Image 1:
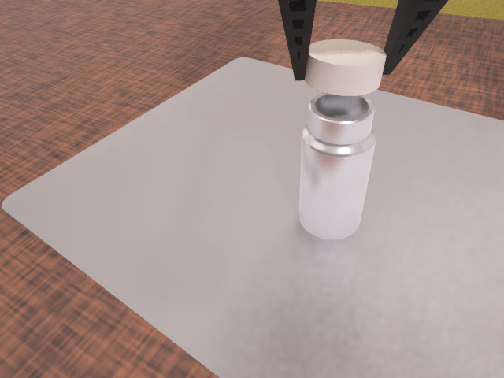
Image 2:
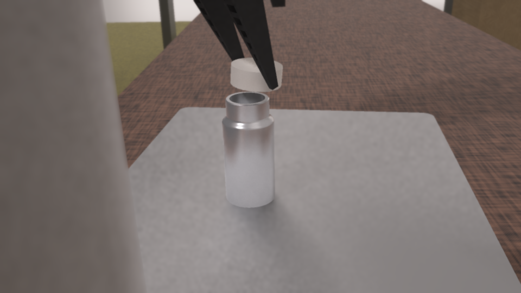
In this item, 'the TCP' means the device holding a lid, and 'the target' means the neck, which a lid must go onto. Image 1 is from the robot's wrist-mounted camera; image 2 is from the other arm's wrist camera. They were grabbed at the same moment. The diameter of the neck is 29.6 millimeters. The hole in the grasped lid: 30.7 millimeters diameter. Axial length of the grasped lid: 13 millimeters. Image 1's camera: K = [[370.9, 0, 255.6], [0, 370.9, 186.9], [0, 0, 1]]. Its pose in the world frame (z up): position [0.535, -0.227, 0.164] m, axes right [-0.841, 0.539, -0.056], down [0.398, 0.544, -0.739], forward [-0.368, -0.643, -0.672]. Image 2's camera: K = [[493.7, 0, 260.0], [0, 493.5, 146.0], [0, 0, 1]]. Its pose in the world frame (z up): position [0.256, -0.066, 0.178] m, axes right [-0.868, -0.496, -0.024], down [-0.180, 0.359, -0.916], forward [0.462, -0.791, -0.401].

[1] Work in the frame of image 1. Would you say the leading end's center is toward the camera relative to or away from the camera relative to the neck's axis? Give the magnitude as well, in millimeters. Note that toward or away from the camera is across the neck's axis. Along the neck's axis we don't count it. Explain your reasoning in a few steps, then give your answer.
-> Image 1: leading end at (341,80), neck at (341,105)
Image 2: leading end at (255,83), neck at (247,97)
Let g be the gap along the axis, d the offset away from image 1's camera, and s the offset to the right in image 1
s ≈ -1.3 mm
In image 1 it looks 11.0 mm out along the axis: 0.87 g + 0.5 d = 11.0
In image 2 it looks 6.1 mm across the axis (right is positive): 0.97 d + 0.23 s = 6.1
Solving: g = 8.9 mm, d = 6.6 mm
Answer: away, 6.6 mm

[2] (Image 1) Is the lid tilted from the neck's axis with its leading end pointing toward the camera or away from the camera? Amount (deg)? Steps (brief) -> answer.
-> If it were straight, the lid would be seen about 64° from end-on
It's seen about 68° from end-on
Its back end leans 68 - 64 = 4° away from the camera, so its leading end points toward the camera
Answer: toward, 4°

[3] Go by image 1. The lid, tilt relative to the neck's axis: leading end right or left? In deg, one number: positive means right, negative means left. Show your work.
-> Leading end at (341,80)
10 mm back along its center line: (344,58)
If it were straight, that would be at (343,59)
The difference has a component of 1.2 px right
At about 2.32 px/mm, that's 1.2 / 2.32 = 0.5 mm
Its back end leans asin(0.5 / 10) = 3° that way, so its leading end points left
Answer: -3

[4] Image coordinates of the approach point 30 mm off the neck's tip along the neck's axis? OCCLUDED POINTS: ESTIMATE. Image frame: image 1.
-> (348,39)

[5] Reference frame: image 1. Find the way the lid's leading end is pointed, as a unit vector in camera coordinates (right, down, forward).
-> [-0.01, 0.78, 0.63]

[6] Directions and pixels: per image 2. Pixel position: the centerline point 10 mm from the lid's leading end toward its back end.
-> (256,69)

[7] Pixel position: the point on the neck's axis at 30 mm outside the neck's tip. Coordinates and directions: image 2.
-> (245,53)

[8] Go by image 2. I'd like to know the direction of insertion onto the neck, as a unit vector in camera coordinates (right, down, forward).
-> [0.02, 0.92, 0.40]

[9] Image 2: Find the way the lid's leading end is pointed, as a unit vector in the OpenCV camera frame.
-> [-0.06, 0.90, 0.43]

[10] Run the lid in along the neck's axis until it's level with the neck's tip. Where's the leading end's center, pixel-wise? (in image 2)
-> (256,96)

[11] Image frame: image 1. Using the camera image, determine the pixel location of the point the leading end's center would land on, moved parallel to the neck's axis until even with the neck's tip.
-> (339,97)
